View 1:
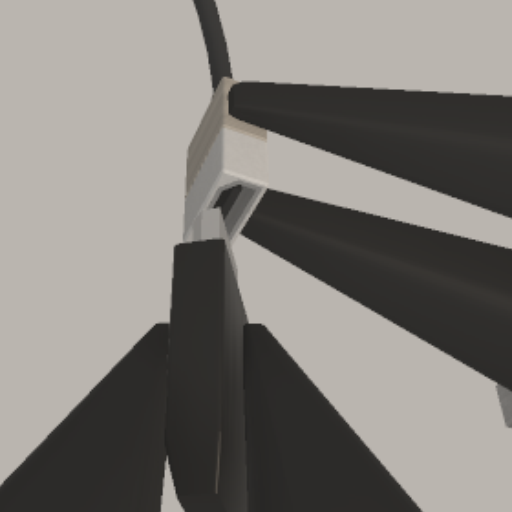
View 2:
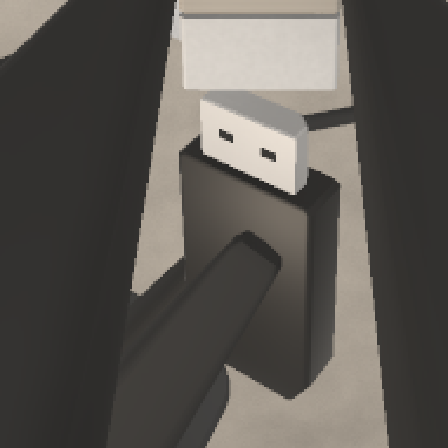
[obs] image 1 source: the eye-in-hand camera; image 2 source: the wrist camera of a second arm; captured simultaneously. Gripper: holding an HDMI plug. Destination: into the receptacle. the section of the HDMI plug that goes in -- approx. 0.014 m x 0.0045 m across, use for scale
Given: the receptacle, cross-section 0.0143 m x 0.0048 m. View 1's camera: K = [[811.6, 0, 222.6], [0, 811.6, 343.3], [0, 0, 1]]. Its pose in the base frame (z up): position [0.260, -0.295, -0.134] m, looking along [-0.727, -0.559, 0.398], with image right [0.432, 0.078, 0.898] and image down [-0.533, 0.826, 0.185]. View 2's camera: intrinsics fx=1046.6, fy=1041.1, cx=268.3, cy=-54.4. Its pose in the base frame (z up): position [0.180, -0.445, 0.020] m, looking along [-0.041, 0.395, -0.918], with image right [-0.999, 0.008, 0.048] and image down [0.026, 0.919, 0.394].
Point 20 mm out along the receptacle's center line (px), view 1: [223, 314]
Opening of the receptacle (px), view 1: [224, 216]

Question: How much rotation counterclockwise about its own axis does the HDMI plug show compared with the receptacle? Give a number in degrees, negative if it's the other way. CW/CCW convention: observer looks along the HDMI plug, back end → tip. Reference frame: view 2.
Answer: 34
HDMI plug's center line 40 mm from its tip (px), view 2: [259, 336]
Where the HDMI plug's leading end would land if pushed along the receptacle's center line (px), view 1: [215, 211]
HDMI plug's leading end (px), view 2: [257, 107]
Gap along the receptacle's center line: 6.5 mm

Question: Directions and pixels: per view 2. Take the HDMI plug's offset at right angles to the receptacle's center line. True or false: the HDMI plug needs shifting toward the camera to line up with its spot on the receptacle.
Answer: True

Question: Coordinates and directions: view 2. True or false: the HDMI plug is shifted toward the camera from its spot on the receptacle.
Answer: False

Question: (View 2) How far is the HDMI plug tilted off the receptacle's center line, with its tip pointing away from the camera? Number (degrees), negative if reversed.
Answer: 0

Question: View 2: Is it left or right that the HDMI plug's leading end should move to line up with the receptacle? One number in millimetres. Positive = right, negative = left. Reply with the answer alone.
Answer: 0.5

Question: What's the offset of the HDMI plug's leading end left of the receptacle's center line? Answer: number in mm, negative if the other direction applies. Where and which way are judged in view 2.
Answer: 0.5
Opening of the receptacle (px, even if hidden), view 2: [260, 72]
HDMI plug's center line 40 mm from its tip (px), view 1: [210, 475]
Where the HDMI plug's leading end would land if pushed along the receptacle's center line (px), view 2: [256, 63]
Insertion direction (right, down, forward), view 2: [0.00, -0.88, -0.48]
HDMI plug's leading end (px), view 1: [214, 241]
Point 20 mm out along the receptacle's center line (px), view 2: [261, 201]

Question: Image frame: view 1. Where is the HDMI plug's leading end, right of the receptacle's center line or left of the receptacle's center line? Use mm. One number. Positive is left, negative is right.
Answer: 1.4

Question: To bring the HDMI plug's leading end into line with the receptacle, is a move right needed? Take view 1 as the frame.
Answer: Yes

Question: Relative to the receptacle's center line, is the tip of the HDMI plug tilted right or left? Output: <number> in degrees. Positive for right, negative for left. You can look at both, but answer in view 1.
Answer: 0

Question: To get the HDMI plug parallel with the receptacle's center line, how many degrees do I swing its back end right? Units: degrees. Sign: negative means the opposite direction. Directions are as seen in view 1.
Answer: 0
